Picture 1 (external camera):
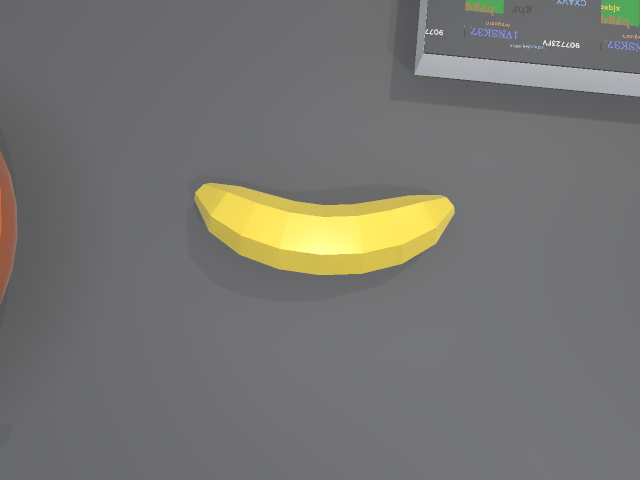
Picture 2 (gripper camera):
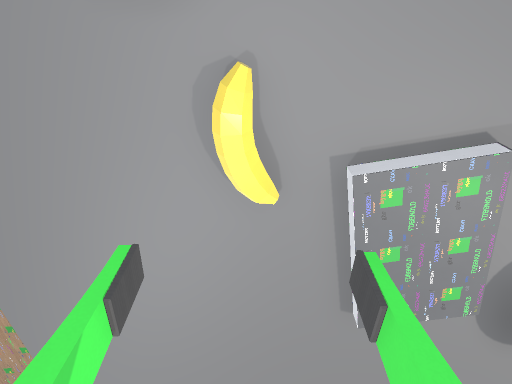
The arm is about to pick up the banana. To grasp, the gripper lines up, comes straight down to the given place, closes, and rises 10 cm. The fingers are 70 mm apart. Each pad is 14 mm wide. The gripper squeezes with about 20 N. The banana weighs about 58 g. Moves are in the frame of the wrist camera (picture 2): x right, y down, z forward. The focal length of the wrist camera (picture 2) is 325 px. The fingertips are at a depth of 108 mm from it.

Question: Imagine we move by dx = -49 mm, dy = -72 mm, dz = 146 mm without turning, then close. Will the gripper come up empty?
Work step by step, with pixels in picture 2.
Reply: Open fingertips: (145, 128) and (235, 131)
Their height above the table: 13 mm
Way in: a finger hits the banana at (236, 146).
Answer: Yes.

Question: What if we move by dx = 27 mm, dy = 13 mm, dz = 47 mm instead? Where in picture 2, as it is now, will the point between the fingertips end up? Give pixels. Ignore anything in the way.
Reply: (306, 268)

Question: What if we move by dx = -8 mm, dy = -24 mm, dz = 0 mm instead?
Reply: (224, 192)

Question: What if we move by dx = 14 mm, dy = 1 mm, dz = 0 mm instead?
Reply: (290, 266)

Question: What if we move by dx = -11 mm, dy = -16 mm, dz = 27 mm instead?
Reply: (223, 209)

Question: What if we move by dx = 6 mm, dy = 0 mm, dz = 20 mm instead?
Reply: (263, 252)

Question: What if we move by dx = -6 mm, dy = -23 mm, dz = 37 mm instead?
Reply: (236, 193)
